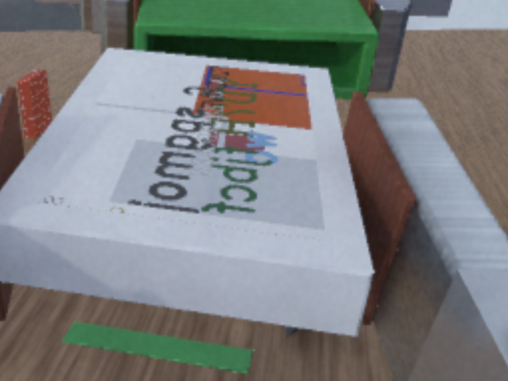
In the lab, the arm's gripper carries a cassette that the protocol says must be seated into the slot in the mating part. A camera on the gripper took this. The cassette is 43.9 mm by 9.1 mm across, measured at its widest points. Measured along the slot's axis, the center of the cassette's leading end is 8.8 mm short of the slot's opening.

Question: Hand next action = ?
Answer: Swing the cassette's tail end 4.6° right and 6.0° away from the camera, pivoting on its leading end. Move the cassette 8.3 mm right and 1.3 mm away from the camera. Then guide it straight in.
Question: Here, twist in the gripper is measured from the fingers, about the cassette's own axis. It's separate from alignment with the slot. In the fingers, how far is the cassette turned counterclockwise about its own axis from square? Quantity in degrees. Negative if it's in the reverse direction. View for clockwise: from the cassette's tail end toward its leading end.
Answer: -1.3
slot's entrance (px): (252, 62)
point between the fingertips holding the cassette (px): (181, 152)
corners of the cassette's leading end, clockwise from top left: (110, 49), (325, 70), (318, 108), (109, 86)
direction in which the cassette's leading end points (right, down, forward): [0.18, -0.42, 0.89]
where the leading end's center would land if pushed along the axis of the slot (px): (213, 60)
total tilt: 7.6°
